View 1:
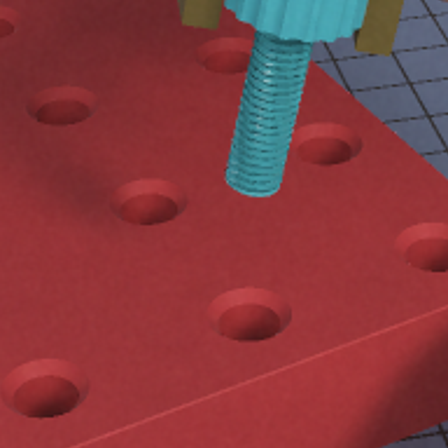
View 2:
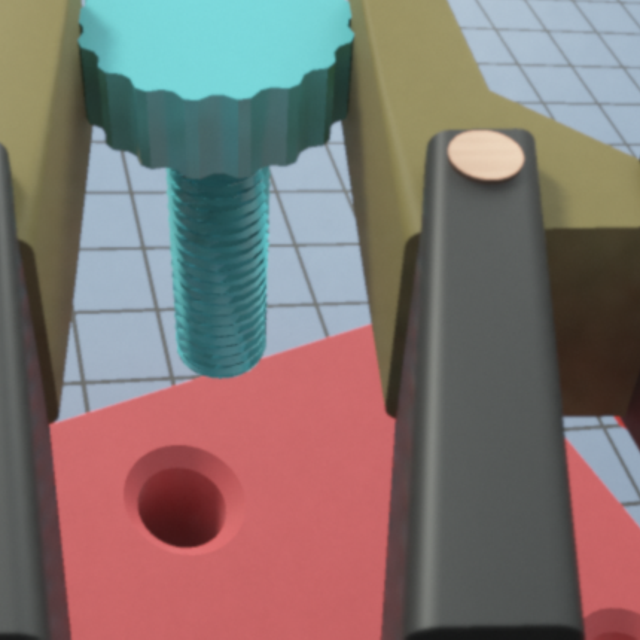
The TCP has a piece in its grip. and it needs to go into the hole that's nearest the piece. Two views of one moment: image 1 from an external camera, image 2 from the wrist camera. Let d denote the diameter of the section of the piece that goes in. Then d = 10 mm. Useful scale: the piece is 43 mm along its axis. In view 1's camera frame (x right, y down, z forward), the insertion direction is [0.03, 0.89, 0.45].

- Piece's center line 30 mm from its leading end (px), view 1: (286,30)

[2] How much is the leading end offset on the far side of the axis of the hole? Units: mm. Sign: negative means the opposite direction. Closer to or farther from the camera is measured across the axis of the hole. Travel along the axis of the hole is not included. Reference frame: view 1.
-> -0.3

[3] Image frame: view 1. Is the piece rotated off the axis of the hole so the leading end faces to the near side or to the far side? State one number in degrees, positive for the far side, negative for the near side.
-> -0.6
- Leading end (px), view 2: (221,344)
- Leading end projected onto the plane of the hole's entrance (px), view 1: (254,315)
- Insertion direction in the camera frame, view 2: [-0.18, 0.77, 0.61]
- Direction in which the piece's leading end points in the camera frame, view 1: [-0.18, 0.88, 0.43]
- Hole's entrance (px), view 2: (184,497)
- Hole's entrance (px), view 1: (249,314)
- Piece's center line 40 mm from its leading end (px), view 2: (215,44)
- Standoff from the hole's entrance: 28.3 mm
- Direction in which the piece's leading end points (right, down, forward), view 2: [0.02, 0.78, 0.63]
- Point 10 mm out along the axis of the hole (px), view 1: (248,268)

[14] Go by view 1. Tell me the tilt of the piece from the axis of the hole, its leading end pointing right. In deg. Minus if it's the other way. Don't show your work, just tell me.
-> -11.6
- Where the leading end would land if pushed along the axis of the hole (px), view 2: (177,494)
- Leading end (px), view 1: (252,181)

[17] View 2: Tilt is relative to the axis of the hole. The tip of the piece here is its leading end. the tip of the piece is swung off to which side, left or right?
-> right
